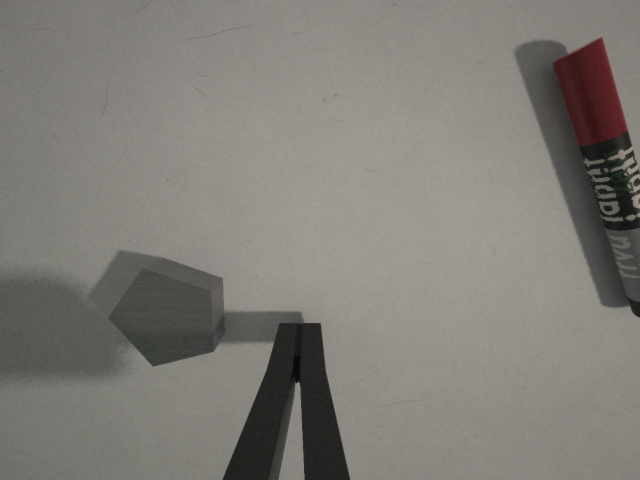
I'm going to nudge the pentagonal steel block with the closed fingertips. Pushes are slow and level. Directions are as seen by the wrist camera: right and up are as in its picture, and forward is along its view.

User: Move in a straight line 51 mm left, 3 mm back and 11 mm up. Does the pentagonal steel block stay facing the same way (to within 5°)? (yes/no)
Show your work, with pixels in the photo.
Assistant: The push goes from [300, 336] to [204, 317].
In the photo, it goes mostly left.
The center of mass is at [174, 311].
The push's line passes through the center of mass.
Pushing left, through the center of mass, slides it with almost no turn.
Answer: yes

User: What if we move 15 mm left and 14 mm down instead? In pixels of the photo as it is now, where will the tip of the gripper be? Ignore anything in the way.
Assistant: [272, 362]

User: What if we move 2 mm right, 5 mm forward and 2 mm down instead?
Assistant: [304, 336]
